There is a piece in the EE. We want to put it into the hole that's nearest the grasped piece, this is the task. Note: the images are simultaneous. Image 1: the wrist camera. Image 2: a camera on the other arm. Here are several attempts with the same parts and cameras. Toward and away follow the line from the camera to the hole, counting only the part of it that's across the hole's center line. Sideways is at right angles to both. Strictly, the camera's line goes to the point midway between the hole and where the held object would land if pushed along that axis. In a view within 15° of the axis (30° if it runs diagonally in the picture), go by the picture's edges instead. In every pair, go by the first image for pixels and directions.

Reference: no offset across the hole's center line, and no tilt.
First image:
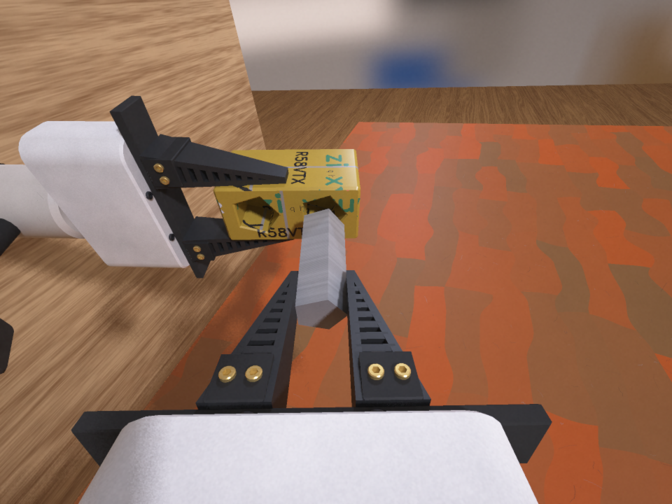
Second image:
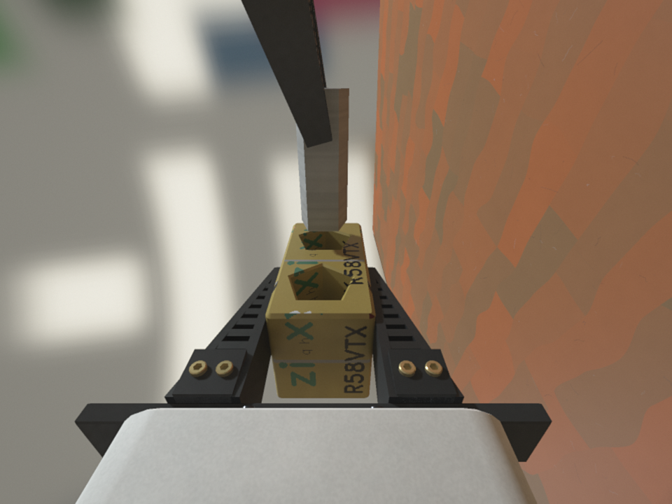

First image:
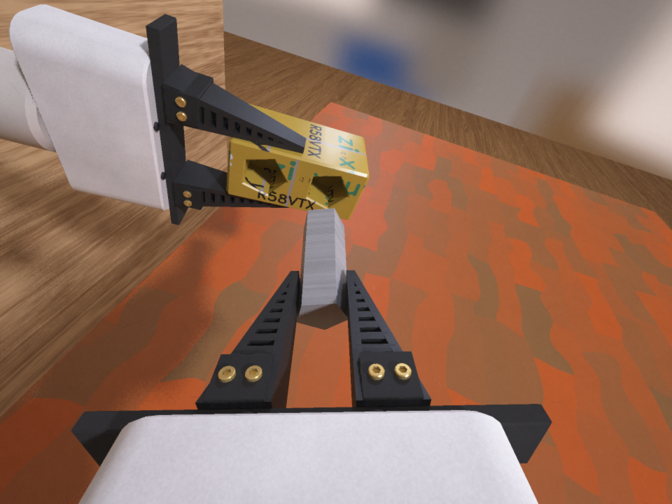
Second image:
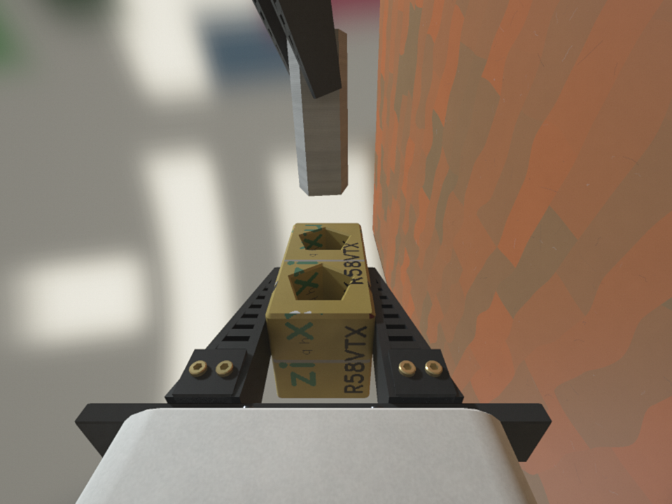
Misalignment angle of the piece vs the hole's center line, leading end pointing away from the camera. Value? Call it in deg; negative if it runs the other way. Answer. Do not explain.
1
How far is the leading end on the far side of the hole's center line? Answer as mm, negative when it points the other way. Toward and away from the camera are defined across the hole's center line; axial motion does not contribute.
0
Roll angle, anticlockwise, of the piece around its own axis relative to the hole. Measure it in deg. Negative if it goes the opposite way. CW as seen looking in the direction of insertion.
4
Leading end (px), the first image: (323, 222)
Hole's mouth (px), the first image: (327, 192)

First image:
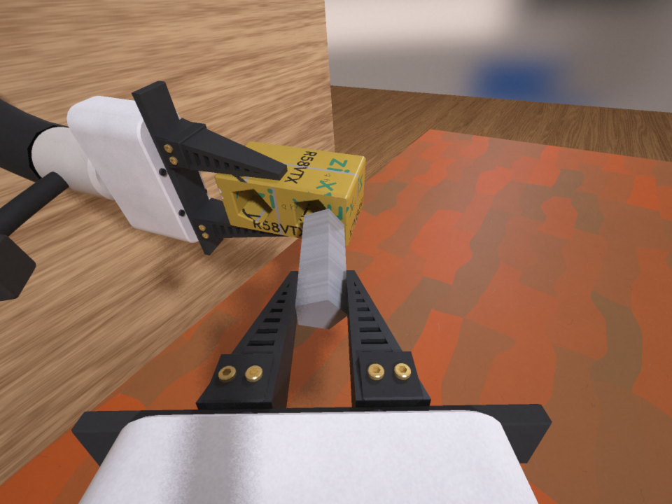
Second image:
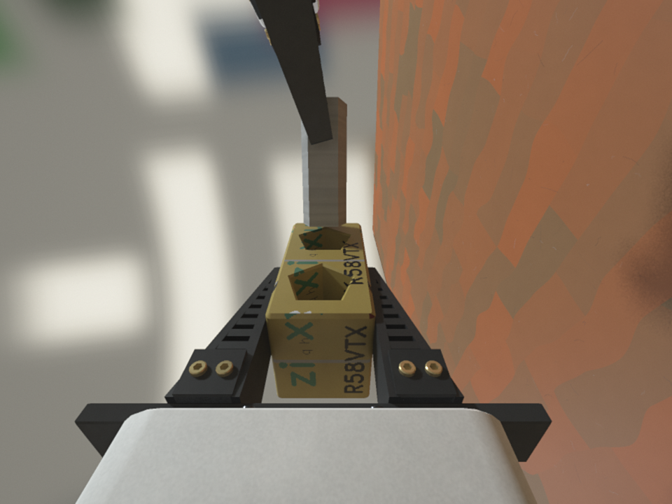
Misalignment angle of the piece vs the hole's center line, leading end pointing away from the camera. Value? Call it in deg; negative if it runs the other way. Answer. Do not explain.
6
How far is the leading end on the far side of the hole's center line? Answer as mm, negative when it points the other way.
-3
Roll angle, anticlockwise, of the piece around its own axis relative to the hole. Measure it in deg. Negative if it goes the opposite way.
0
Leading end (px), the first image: (322, 225)
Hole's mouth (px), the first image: (312, 217)

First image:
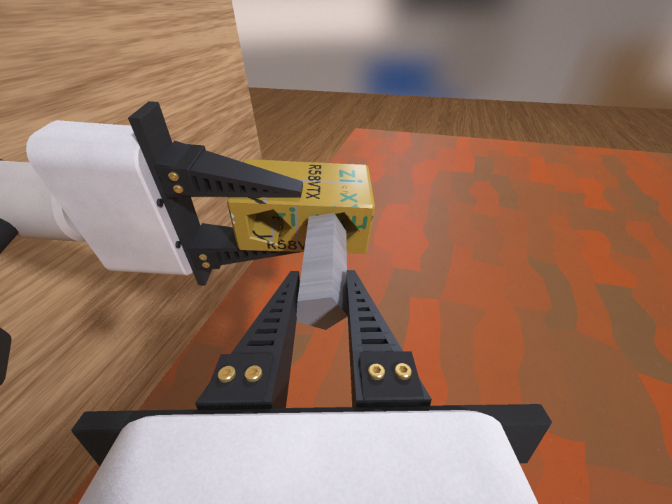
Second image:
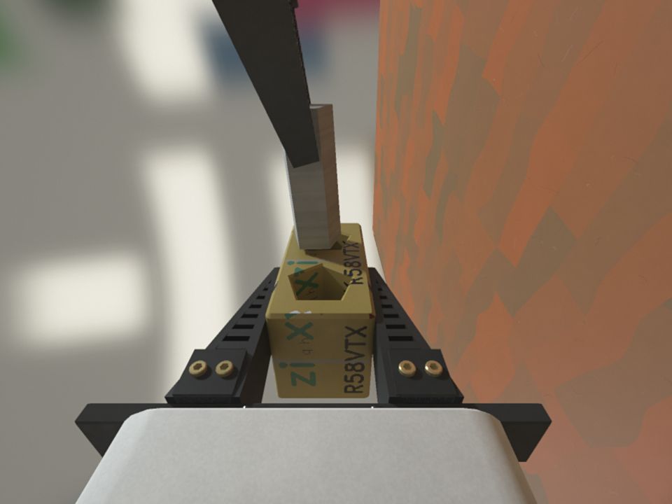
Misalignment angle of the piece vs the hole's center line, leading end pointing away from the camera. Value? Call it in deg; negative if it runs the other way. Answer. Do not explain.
4
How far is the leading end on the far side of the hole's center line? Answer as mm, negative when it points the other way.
-4
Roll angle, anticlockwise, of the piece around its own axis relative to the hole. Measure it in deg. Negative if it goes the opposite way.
-4
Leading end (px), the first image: (325, 228)
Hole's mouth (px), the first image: (335, 230)
